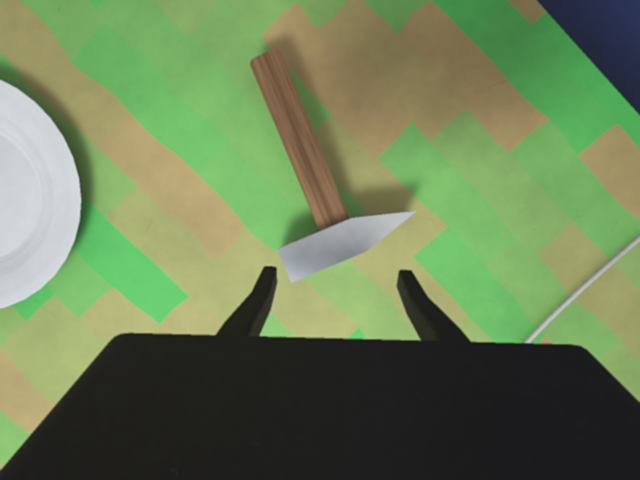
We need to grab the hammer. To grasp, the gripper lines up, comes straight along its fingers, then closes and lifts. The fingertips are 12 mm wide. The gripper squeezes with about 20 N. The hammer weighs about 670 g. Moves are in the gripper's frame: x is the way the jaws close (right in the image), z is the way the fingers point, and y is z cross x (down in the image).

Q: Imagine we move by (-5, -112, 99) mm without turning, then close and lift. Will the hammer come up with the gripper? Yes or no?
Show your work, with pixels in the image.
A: Open fingertips: (282, 62) and (380, 64)
Their height above the table: 54 mm
Way in: clear.
Between the pads: nothing. They close 32 mm short of it.
Answer: No
